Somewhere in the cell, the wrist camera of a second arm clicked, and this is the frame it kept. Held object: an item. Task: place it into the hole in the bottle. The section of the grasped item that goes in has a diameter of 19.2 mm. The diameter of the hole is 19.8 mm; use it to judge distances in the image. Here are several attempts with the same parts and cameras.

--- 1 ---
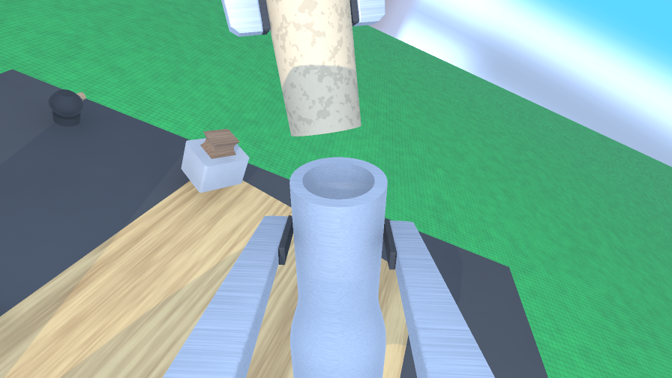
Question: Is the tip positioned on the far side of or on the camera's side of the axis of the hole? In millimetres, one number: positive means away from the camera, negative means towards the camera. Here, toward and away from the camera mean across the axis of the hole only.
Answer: 0
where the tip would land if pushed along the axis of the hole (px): (326, 179)
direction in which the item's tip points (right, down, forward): [0.14, 0.96, 0.24]

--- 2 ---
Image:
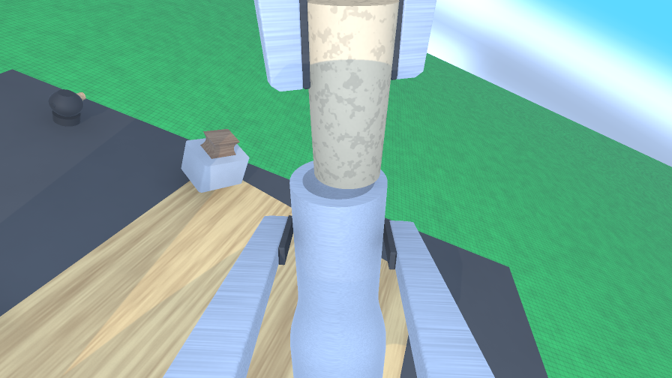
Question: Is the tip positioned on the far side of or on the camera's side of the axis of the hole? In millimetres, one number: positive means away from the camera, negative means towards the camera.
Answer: 0
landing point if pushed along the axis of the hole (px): (346, 178)
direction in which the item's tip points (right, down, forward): [0.00, 0.84, 0.54]

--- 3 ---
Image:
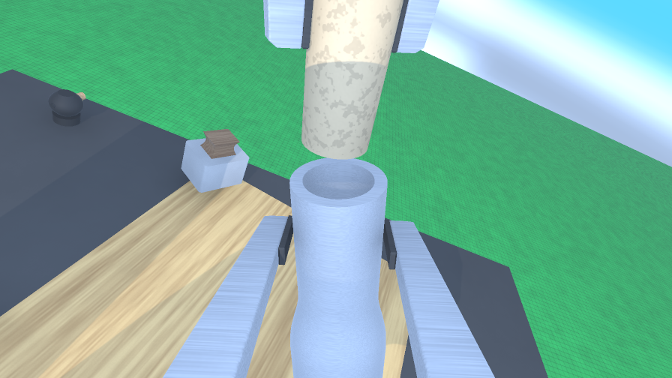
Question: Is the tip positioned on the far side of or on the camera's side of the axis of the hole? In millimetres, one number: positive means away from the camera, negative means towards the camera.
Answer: 3
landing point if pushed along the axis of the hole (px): (334, 174)
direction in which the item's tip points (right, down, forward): [-0.13, 0.81, 0.57]

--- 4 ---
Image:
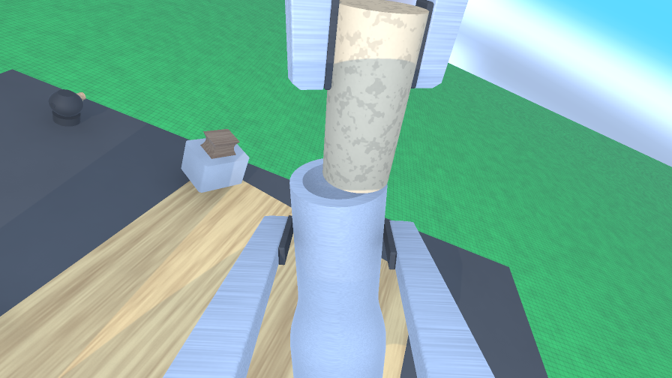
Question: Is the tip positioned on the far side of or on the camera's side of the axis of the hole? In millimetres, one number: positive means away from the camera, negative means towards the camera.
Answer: 0
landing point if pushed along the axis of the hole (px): (355, 179)
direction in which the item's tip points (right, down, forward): [-0.10, 0.83, 0.54]

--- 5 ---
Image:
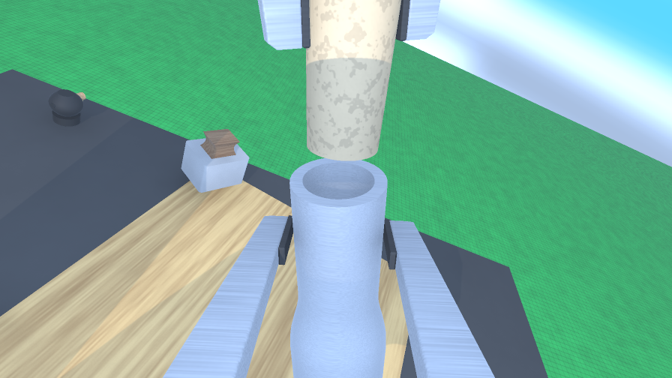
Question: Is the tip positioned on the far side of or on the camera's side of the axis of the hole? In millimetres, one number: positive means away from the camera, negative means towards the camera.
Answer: -3
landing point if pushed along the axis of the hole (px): (342, 185)
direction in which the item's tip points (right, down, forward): [-0.06, 0.87, 0.48]

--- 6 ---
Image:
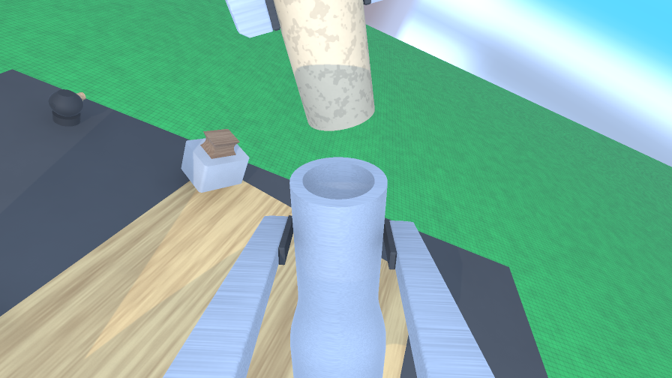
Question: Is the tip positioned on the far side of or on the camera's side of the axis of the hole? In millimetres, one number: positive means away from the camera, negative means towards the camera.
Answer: 5
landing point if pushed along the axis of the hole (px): (340, 169)
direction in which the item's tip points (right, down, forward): [0.19, 0.80, 0.57]

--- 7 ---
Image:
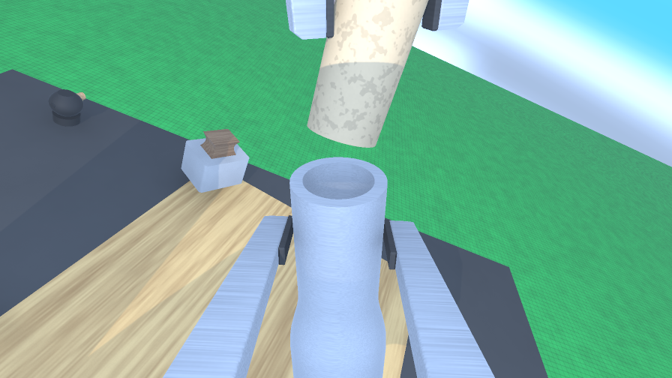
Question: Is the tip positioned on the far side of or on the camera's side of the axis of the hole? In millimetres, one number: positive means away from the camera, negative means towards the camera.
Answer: -2
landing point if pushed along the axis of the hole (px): (341, 182)
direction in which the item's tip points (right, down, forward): [-0.27, 0.90, 0.34]

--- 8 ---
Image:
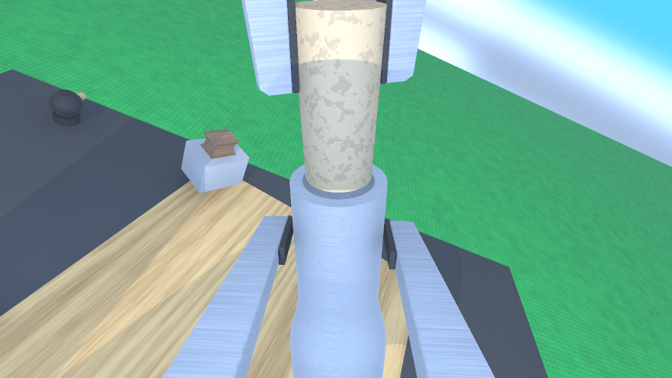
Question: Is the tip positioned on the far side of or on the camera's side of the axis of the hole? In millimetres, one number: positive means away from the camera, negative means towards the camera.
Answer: 0
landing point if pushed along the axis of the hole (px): (338, 179)
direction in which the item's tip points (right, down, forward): [0.00, 0.85, 0.53]
